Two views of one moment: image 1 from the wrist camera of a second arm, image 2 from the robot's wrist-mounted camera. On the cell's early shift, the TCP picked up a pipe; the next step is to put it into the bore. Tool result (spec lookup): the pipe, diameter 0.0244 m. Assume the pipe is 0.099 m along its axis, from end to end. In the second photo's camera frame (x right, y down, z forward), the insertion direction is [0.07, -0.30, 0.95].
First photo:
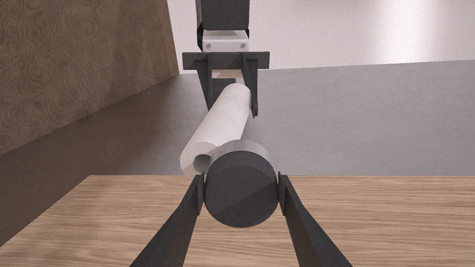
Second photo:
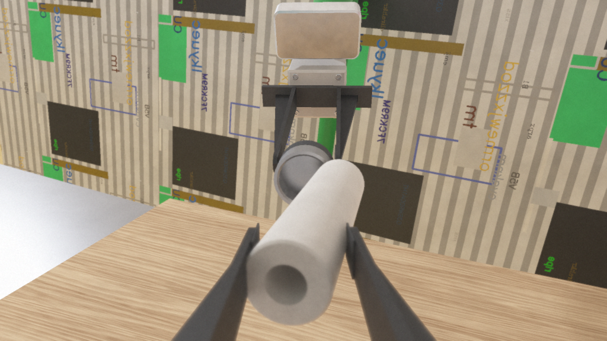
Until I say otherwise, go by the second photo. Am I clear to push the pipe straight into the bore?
No. Swing the pipe's tail end 9 degrees to the right and 3 degrees further from the camera, pivoting on its tip. Move the pipe 17 mm to the left and 2 mm further from the camera. Then push it straight in.
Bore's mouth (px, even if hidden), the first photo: (241, 169)
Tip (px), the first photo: (204, 164)
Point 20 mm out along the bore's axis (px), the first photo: (241, 152)
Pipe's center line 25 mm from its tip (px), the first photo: (215, 141)
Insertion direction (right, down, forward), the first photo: [-0.01, 0.35, -0.94]
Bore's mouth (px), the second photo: (303, 180)
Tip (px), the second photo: (339, 183)
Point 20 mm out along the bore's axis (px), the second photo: (300, 195)
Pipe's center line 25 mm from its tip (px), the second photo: (330, 199)
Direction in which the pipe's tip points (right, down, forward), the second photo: [0.22, -0.23, 0.95]
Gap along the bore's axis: 5 mm
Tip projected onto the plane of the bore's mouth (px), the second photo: (338, 180)
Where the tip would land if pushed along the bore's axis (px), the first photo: (203, 168)
